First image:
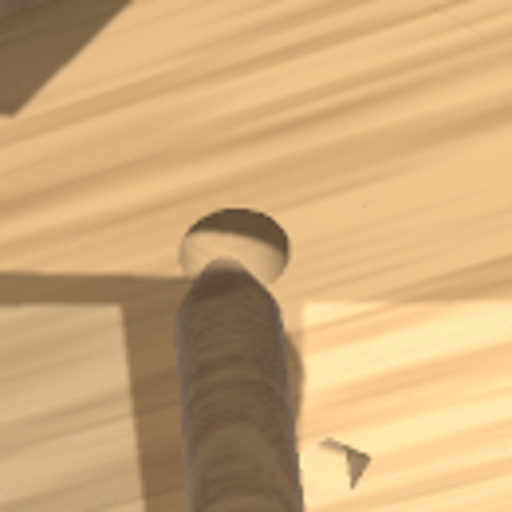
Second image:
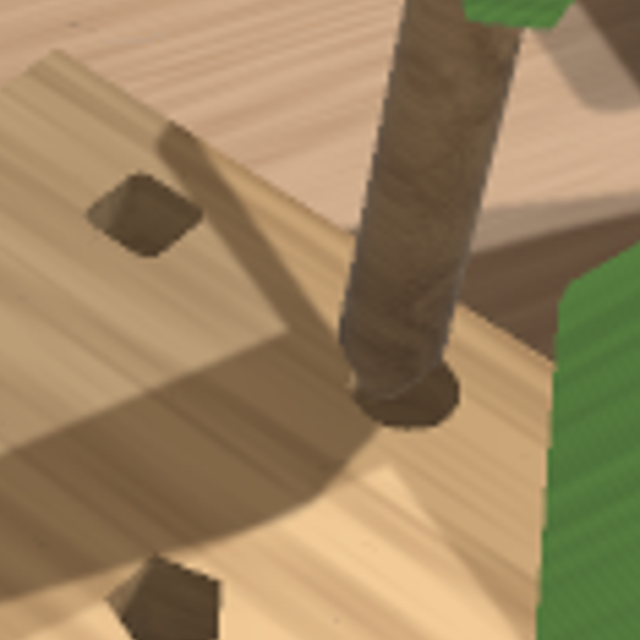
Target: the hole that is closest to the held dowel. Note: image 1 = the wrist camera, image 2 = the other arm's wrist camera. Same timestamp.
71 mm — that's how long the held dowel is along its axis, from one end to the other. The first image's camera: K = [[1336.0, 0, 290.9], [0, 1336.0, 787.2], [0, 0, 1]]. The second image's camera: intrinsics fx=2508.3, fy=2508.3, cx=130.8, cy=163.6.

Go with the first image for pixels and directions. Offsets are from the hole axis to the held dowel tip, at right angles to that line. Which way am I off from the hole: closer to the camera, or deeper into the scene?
Deeper into the scene.

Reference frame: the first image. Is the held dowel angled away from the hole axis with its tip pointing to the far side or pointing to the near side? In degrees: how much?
2 deg to the far side

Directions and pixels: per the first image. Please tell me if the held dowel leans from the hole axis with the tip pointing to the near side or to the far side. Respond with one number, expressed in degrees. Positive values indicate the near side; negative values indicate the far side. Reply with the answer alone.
-2

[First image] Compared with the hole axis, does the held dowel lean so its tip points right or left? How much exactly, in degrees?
0 deg

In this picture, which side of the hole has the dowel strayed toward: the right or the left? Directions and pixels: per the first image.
It has strayed toward the left.

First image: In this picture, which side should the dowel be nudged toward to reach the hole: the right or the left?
It should be nudged toward the right.
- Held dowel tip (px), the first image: (224, 276)
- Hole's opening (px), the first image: (234, 253)
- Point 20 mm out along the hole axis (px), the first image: (252, 430)
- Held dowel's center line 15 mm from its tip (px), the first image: (235, 401)
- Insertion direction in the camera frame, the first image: [-0.09, -0.90, 0.42]
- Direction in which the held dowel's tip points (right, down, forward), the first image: [-0.09, -0.89, 0.46]
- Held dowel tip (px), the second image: (382, 381)
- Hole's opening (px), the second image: (404, 387)
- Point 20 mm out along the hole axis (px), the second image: (435, 231)
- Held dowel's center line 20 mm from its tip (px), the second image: (417, 222)
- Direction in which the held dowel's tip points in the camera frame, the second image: [-0.08, 0.73, 0.68]
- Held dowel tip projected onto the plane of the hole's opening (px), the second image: (381, 387)
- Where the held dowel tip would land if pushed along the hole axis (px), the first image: (223, 270)
